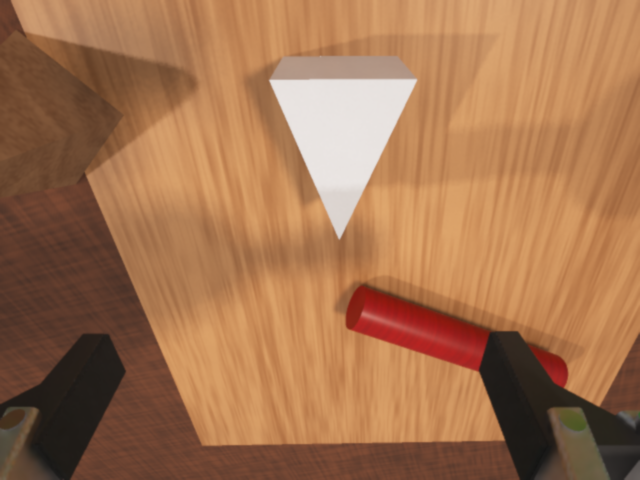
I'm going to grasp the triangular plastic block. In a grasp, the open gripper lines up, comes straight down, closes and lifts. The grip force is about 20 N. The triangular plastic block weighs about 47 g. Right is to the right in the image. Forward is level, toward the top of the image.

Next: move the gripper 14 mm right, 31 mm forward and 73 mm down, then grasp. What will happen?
It's held firmly, and lifts cleanly.
